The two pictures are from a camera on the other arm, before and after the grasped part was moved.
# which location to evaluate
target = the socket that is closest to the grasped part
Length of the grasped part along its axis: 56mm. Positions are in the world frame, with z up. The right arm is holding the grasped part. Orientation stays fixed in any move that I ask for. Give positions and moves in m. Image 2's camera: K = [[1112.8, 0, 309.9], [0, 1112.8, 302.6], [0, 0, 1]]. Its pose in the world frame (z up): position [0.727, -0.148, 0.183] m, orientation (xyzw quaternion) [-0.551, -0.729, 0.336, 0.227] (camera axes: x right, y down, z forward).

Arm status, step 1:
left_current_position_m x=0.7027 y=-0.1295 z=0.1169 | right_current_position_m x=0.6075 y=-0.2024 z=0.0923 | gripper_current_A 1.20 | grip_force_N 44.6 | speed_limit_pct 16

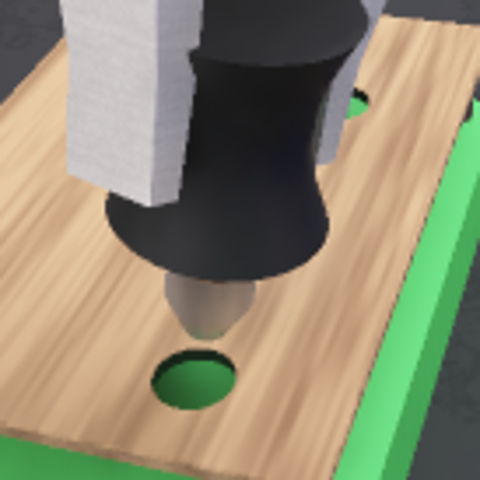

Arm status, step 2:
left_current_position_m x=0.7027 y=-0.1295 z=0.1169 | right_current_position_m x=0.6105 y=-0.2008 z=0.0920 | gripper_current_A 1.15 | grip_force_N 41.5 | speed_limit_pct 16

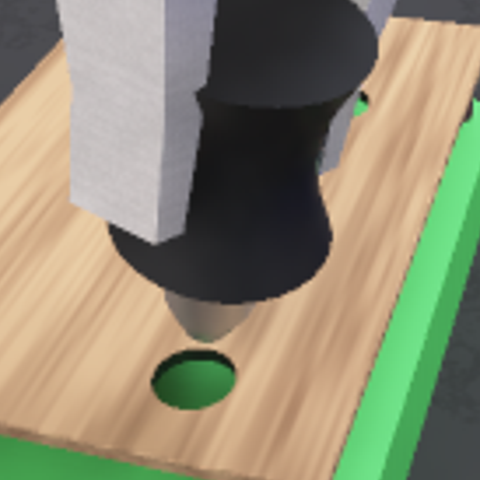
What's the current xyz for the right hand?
x=0.6105 y=-0.2008 z=0.0920

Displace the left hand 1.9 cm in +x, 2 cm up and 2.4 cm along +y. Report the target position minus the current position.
x=0.0190 y=0.0240 z=0.0200

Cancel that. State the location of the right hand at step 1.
x=0.6075 y=-0.2024 z=0.0923
